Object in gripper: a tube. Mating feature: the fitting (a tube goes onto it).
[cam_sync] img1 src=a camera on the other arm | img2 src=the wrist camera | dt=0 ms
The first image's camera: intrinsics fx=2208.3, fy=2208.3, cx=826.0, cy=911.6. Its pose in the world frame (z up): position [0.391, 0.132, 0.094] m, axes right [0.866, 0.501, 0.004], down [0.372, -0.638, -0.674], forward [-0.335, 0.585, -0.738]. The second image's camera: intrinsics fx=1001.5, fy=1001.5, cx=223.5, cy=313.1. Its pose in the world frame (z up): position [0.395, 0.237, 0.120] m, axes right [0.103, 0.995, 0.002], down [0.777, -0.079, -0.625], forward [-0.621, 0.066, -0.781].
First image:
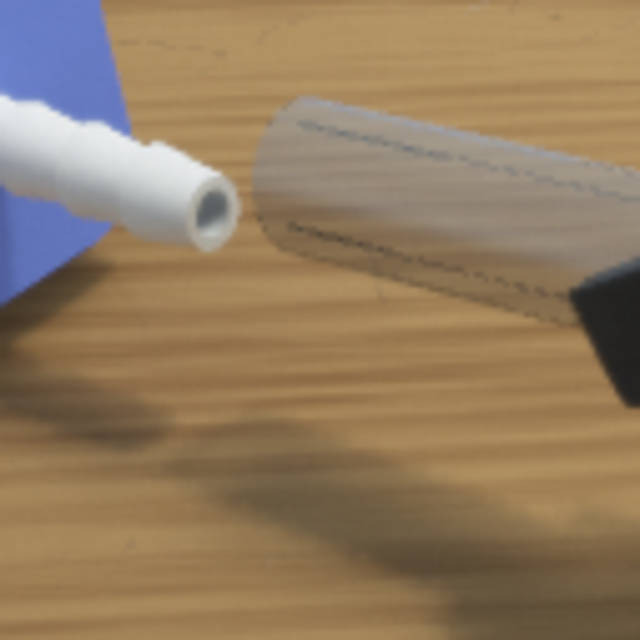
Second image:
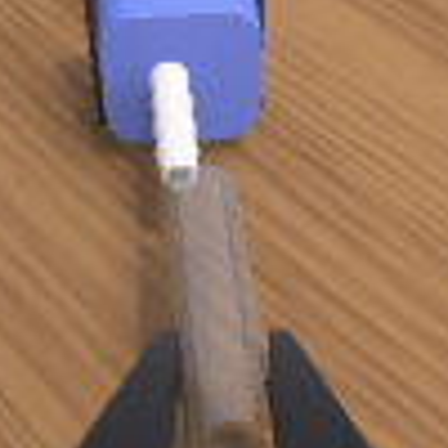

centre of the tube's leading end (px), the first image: [302, 177]
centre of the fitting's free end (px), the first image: [213, 213]
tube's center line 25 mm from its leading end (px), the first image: [572, 242]
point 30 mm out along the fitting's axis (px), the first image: [531, 322]
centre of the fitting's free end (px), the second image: [179, 177]
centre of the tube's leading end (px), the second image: [199, 190]
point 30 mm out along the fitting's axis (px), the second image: [194, 317]
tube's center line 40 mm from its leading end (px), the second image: [224, 385]
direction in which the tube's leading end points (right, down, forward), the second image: [-0.10, -0.73, 0.68]
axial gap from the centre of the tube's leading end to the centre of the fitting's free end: 0.0074 m
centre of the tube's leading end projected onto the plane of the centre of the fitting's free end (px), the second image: [195, 159]
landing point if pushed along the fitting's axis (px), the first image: [226, 152]
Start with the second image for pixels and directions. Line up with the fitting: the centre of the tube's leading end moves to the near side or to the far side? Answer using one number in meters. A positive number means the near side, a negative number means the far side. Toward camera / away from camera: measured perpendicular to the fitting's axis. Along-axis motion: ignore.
-0.0037
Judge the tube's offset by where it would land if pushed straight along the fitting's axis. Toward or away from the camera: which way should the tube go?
Away from the camera
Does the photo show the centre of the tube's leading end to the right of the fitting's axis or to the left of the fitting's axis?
right
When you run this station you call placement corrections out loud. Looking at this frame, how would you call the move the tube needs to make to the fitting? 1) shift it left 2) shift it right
1
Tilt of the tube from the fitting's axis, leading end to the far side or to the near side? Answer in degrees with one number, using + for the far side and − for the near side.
5
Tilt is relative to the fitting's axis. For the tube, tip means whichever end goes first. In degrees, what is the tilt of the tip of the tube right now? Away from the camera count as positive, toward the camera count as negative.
+5°
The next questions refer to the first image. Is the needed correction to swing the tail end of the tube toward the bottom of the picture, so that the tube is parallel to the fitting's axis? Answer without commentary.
yes
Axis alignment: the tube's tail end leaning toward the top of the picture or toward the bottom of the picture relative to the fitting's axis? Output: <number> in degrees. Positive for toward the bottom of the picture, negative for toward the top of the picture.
-4
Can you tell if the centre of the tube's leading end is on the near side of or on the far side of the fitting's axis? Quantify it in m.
near side, 0.0003 m
